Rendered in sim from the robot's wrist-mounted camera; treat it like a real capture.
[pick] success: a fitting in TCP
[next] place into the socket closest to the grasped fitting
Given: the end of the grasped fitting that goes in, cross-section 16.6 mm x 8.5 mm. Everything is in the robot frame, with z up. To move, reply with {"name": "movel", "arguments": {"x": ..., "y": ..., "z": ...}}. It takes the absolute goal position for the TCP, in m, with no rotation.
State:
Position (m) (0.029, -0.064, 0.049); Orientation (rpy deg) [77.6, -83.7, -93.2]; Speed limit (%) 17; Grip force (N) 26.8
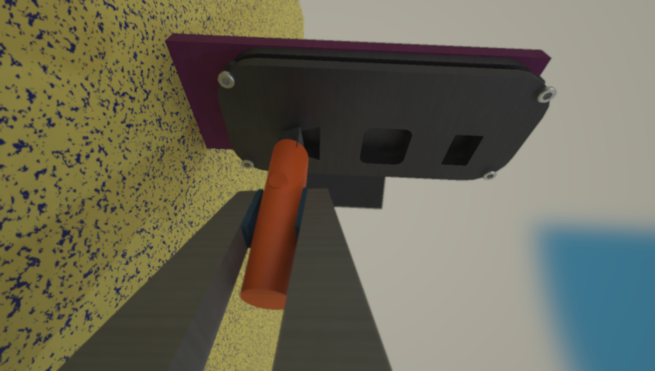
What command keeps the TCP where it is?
{"name": "movel", "arguments": {"x": 0.029, "y": -0.064, "z": 0.049}}
